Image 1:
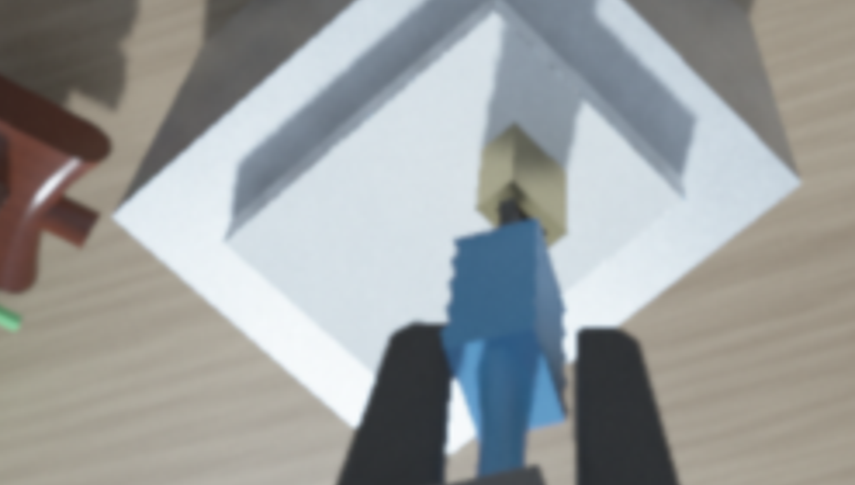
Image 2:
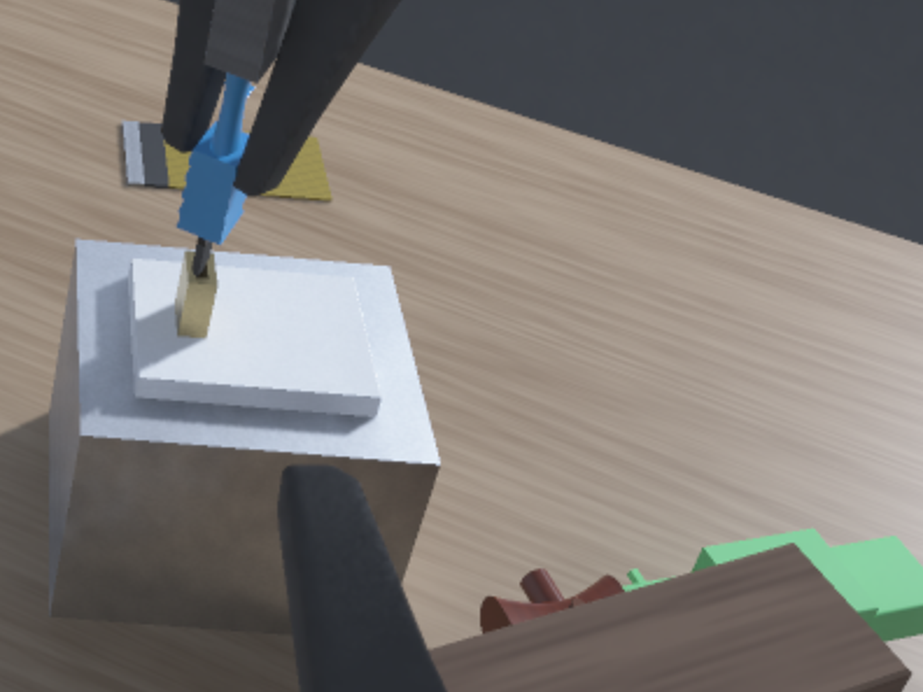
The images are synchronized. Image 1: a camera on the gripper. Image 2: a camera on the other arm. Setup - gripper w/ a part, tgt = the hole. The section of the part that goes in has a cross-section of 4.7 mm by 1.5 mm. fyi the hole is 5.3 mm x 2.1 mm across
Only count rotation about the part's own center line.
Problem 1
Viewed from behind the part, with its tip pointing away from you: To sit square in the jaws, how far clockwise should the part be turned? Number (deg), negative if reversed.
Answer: 17
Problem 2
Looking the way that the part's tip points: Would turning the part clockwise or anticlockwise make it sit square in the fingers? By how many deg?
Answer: 17° clockwise
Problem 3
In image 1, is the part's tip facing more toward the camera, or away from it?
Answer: Away
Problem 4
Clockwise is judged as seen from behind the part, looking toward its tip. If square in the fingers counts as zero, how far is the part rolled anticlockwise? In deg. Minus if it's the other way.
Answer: 17
